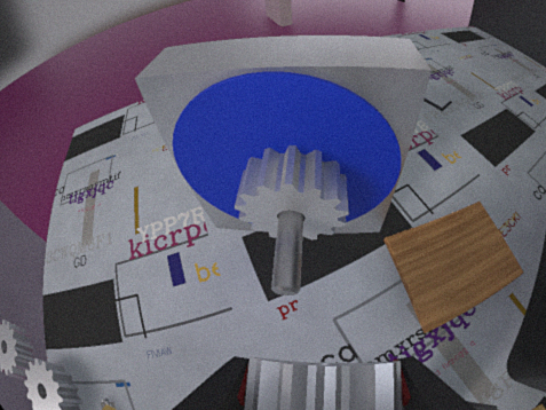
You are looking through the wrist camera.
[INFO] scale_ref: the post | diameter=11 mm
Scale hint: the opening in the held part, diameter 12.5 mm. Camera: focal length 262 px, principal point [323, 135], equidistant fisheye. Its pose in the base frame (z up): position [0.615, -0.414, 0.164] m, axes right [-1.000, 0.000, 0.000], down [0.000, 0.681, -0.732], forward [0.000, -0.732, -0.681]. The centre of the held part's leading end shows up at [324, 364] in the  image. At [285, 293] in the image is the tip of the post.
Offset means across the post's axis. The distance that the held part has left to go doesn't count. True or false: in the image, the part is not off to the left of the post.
True
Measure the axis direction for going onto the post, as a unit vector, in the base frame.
[0.00, -1.00, 0.00]
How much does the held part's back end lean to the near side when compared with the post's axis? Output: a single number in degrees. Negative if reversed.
1
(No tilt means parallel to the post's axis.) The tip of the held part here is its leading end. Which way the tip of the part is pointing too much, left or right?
It points too much to the right.
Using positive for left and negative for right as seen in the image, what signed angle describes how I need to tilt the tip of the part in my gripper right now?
2°
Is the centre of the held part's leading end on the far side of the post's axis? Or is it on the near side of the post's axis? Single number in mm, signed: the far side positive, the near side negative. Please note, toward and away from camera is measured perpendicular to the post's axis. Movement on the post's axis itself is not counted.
-2
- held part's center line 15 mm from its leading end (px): [323, 402]
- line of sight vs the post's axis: 78°
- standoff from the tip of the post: 27 mm
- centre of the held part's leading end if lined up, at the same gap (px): [282, 362]
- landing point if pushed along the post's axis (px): [324, 293]
